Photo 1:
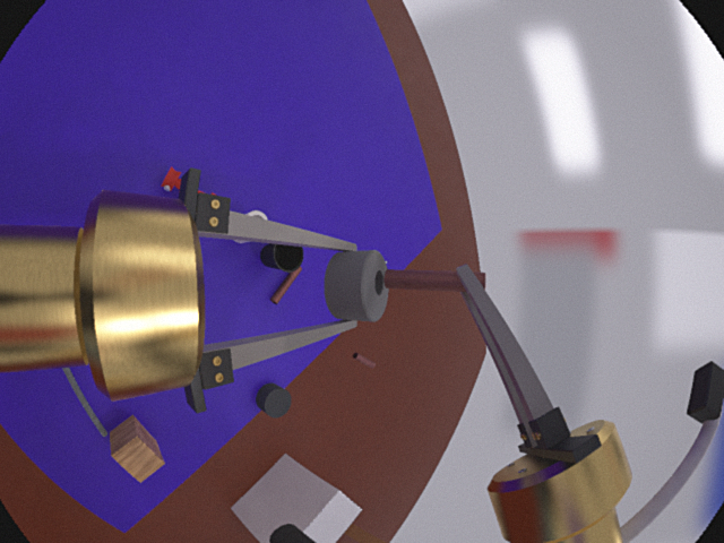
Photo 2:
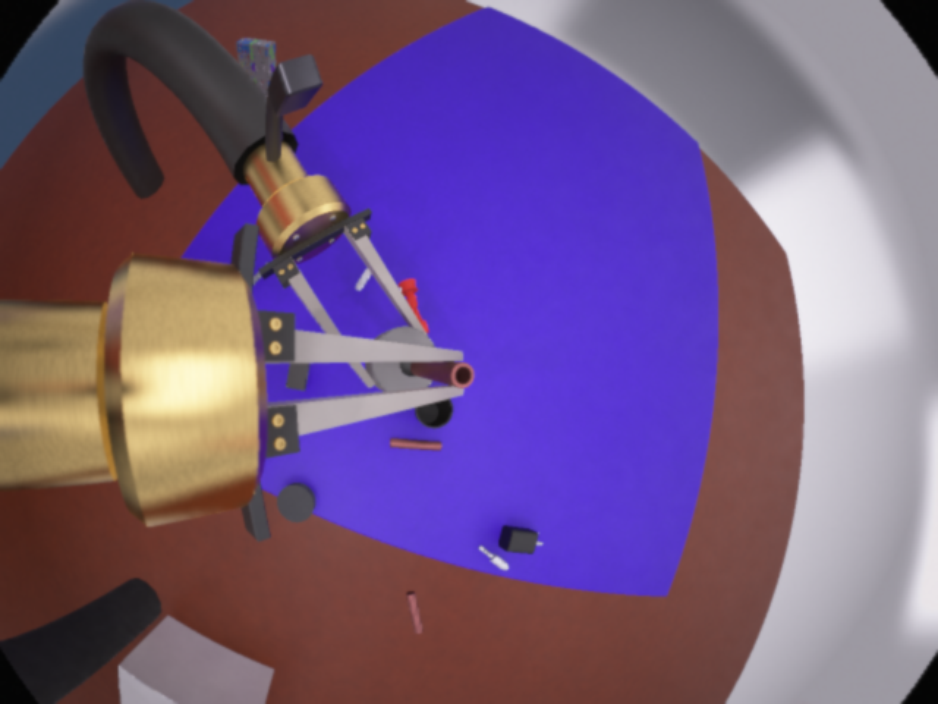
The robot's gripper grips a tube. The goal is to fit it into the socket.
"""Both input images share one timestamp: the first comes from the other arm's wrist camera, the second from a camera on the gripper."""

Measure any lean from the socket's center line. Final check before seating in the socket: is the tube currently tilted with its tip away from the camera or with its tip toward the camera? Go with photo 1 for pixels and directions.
It is tilted with its tip 3° toward the camera.
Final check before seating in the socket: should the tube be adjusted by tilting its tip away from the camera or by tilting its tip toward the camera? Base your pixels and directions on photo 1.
It should be adjusted by tilting its tip 3° away from the camera.
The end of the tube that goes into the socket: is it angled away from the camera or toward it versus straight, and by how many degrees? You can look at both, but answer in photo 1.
Toward the camera, 3°
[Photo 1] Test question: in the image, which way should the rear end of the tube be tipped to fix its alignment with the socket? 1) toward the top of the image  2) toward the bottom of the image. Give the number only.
1
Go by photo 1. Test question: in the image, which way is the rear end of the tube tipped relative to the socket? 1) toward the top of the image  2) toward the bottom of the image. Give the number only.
2
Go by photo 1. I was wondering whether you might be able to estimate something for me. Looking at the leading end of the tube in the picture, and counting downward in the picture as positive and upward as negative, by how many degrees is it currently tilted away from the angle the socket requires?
-2°
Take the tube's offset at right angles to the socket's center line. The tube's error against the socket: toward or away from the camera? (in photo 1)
Away
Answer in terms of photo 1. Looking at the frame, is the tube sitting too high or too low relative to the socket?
Too high
